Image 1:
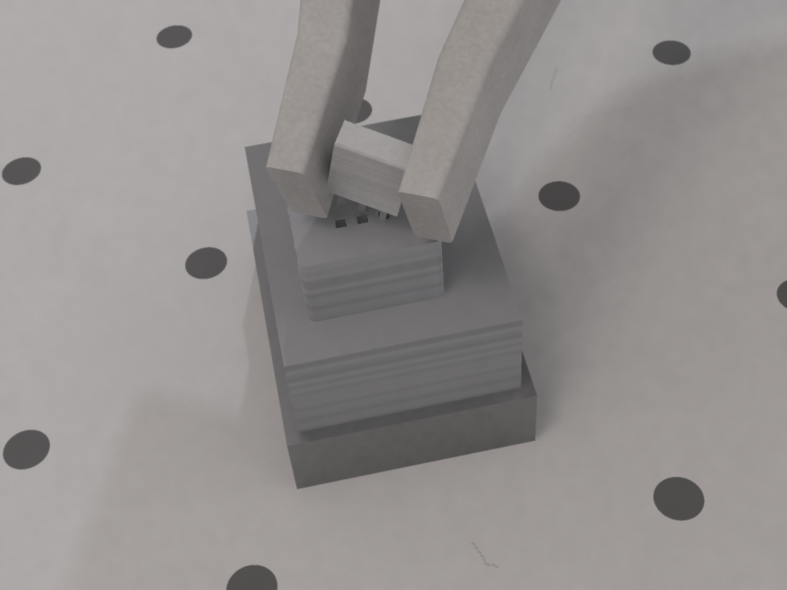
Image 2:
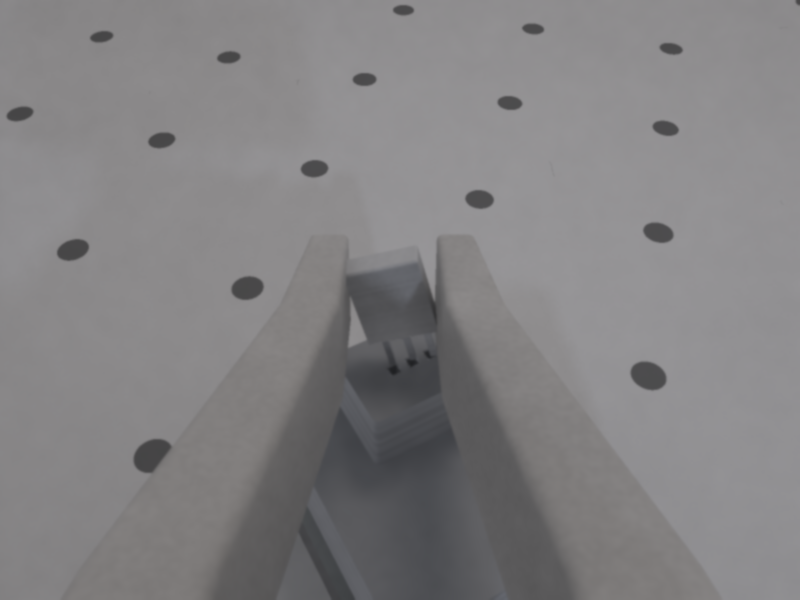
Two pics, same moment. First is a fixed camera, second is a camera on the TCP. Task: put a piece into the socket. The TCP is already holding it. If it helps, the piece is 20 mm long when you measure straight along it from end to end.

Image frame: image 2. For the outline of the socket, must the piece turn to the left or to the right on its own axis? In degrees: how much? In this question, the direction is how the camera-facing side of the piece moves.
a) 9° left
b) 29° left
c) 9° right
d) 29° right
d
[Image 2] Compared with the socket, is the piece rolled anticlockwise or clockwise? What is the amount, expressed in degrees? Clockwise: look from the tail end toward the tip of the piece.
clockwise, 29°
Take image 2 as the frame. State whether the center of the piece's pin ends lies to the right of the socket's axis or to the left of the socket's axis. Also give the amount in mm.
right, 0.1 mm
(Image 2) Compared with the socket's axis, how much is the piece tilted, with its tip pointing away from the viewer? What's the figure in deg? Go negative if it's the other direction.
-10
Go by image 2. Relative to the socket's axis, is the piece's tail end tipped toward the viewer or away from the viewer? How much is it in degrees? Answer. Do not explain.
away, 10°
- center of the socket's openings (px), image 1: (362, 218)
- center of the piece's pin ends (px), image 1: (361, 211)
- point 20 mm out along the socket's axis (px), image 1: (351, 125)
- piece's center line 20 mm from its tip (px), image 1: (376, 146)
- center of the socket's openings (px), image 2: (412, 361)
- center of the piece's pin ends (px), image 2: (413, 357)
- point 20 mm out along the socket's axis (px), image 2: (415, 280)
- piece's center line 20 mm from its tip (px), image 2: (380, 262)
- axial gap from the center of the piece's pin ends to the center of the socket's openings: 1.3 mm
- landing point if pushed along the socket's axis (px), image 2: (413, 362)
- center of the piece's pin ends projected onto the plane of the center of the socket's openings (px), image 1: (362, 217)
